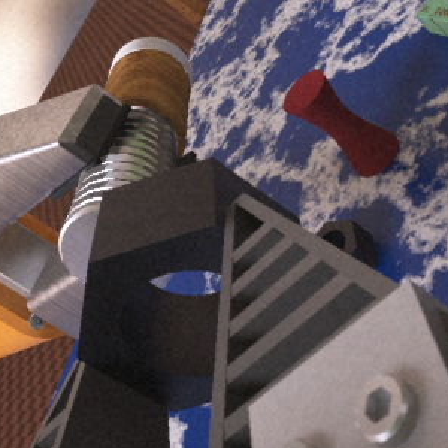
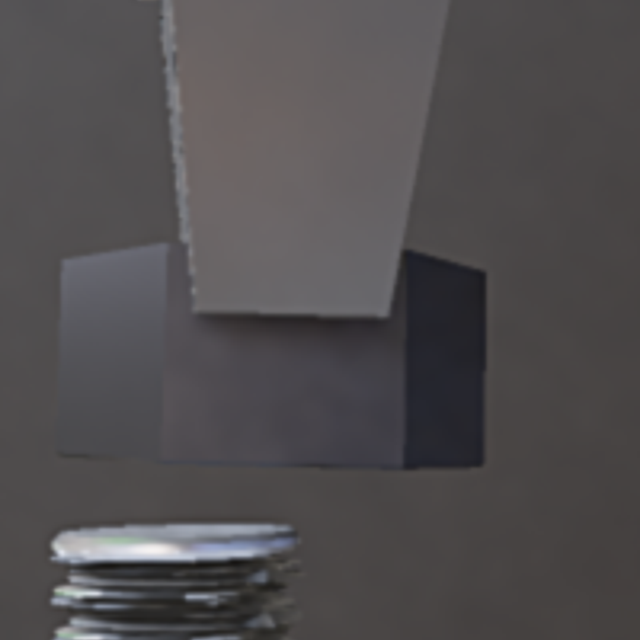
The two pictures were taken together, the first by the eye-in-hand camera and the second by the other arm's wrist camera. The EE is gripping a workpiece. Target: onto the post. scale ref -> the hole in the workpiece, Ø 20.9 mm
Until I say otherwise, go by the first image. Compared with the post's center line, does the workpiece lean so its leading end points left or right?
left
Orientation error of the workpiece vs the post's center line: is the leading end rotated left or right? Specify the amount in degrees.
left, 2 degrees
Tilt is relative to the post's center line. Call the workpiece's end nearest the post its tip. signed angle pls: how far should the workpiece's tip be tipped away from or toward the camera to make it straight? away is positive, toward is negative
+2°
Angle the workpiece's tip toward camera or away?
away
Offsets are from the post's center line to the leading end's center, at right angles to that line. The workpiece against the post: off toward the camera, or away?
toward the camera
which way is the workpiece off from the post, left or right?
right
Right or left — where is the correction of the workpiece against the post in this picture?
Left
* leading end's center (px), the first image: (193, 248)
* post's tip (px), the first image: (111, 251)
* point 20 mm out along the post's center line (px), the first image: (92, 335)
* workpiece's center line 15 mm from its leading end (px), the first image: (192, 316)
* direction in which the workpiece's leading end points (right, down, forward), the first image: [0.00, -0.45, 0.89]
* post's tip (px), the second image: (176, 530)
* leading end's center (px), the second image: (270, 462)
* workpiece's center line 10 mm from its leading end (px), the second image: (272, 346)
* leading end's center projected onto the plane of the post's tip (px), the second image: (271, 520)
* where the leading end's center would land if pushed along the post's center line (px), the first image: (193, 230)
